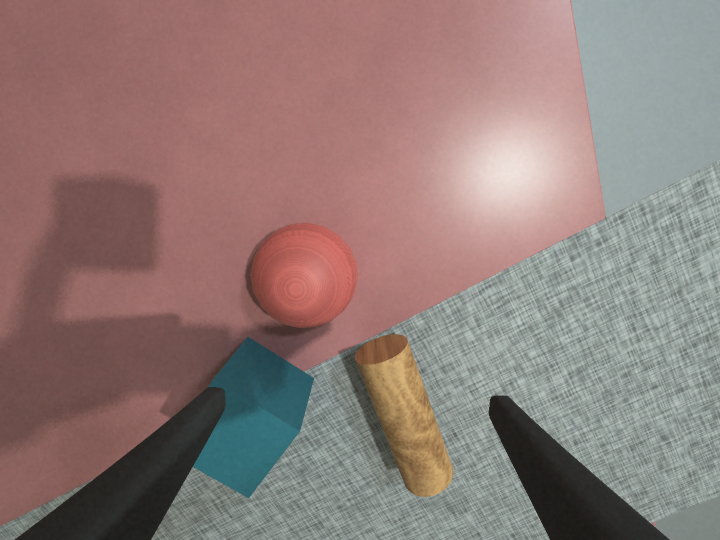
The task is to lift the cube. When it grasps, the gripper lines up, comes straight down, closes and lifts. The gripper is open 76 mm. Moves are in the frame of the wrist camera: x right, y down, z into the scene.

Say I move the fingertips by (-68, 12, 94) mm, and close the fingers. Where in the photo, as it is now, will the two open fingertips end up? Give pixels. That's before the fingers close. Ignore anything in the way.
(170, 356) and (304, 360)

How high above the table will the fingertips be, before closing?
24 mm

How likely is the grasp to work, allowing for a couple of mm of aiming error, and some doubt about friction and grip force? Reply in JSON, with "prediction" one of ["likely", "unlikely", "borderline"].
{"prediction": "unlikely"}
